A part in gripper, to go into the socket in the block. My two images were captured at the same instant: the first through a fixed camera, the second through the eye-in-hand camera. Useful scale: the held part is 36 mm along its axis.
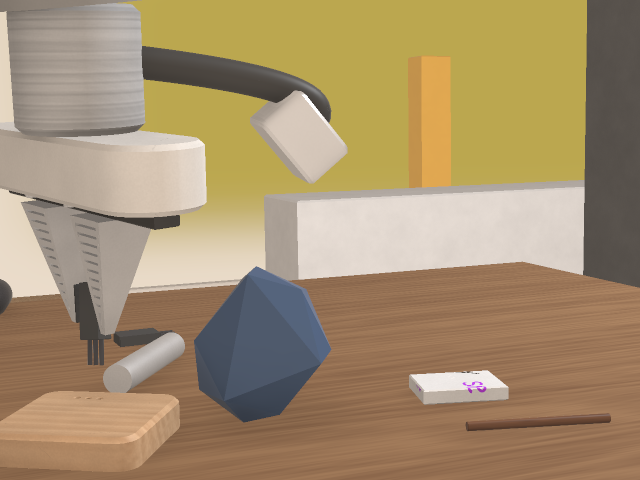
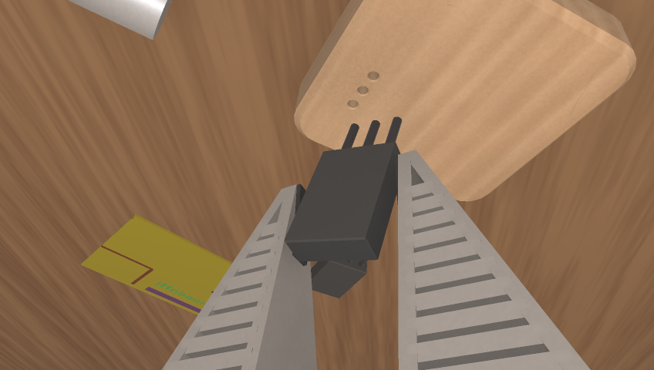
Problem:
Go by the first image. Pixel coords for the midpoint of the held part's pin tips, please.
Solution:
[95, 365]
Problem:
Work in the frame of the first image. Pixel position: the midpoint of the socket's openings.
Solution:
[88, 398]
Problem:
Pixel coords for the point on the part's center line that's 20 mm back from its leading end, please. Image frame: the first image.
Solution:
[95, 317]
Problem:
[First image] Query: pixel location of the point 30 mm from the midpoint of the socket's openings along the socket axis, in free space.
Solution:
[85, 329]
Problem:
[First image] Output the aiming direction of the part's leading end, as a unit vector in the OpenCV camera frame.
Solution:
[0.04, 1.00, -0.08]
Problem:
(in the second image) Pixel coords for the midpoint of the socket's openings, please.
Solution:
[362, 91]
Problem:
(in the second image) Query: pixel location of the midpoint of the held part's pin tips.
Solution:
[375, 123]
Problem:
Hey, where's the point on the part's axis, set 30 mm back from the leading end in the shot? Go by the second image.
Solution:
[338, 227]
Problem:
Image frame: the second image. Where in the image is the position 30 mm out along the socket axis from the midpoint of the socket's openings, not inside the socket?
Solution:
[355, 185]
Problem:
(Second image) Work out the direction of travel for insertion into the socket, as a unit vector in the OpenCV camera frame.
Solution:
[0.09, -0.76, 0.64]
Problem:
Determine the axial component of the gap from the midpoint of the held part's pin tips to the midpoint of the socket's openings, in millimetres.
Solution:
15.0 mm
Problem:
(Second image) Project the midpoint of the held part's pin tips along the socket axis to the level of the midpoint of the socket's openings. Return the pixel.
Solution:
[378, 80]
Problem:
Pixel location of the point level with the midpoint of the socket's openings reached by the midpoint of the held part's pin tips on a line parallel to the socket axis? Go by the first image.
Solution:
[97, 399]
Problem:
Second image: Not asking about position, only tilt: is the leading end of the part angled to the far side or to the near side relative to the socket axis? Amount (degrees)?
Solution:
Far side, 2 degrees
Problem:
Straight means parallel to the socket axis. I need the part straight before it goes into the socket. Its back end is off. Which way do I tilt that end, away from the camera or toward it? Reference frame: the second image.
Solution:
Away from the camera.
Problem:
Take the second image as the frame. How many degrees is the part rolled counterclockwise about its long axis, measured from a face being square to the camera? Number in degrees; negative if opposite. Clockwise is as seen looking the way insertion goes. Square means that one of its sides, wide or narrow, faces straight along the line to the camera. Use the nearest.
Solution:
36
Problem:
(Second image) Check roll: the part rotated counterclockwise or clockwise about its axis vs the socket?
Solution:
Clockwise
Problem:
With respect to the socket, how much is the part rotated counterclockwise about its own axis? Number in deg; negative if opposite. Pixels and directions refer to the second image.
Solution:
-39
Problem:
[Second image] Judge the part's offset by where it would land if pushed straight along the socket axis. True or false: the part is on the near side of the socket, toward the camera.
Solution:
True
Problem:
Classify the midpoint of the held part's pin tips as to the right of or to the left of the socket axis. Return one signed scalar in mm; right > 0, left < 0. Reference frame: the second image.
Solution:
3.5
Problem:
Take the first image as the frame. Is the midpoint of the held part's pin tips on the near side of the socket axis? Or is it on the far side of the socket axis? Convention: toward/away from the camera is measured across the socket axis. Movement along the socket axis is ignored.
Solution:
Near side
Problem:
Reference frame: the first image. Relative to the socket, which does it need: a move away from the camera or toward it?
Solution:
away
